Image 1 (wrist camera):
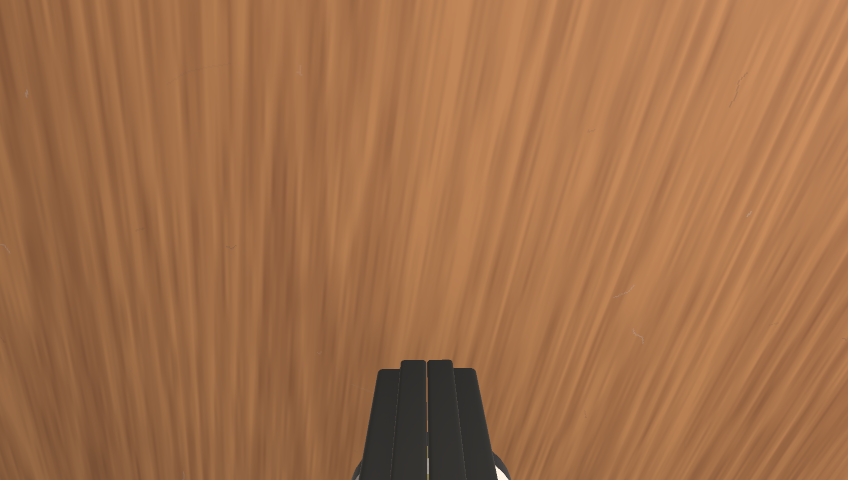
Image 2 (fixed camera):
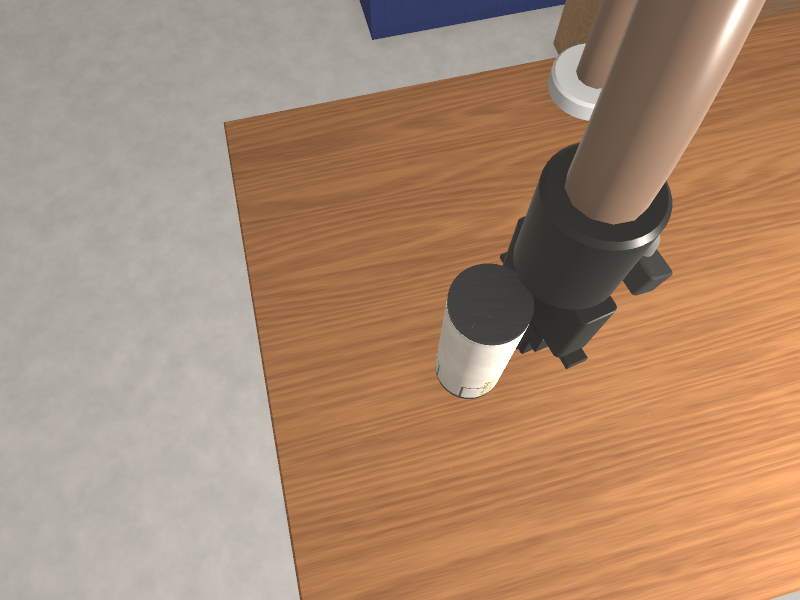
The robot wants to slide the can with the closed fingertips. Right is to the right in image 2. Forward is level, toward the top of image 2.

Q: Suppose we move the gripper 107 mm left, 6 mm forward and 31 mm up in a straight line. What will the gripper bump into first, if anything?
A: The can
